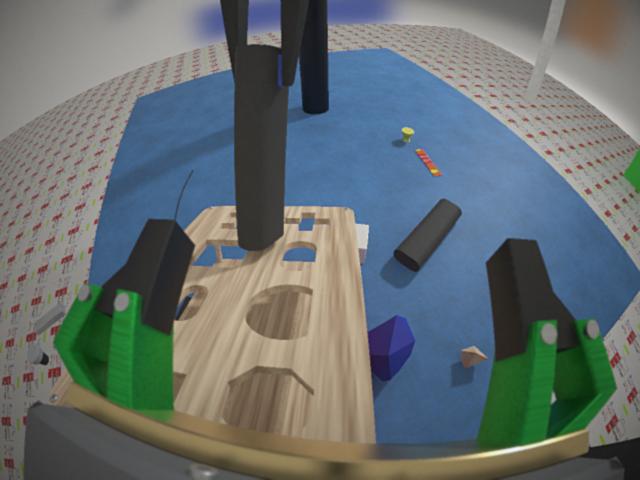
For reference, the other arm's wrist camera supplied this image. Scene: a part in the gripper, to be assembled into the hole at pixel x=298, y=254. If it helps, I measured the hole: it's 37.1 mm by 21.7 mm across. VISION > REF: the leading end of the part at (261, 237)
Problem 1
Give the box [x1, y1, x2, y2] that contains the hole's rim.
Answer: [279, 241, 316, 271]
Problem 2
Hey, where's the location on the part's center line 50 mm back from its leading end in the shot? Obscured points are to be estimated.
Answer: (260, 161)
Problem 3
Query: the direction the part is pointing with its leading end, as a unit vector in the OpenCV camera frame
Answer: [-0.07, 0.88, 0.46]
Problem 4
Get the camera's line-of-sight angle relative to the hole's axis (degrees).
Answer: 60°
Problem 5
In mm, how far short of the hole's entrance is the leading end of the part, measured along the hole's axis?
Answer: 7.8 mm
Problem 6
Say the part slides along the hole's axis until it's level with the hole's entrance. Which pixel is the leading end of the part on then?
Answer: (262, 248)
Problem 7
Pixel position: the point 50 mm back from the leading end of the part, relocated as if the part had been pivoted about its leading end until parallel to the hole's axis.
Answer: (255, 160)
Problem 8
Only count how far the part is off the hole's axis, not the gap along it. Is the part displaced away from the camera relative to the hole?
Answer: Yes
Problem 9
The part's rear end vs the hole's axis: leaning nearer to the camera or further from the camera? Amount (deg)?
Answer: Nearer, 1°
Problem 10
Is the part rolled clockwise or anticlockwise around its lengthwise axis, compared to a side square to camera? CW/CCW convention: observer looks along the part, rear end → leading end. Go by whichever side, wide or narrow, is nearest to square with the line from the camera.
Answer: Clockwise
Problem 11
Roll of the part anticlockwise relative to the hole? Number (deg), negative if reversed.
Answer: -21
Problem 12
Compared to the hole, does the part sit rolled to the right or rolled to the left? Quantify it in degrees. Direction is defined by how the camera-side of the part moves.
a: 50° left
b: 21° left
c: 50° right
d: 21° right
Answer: b
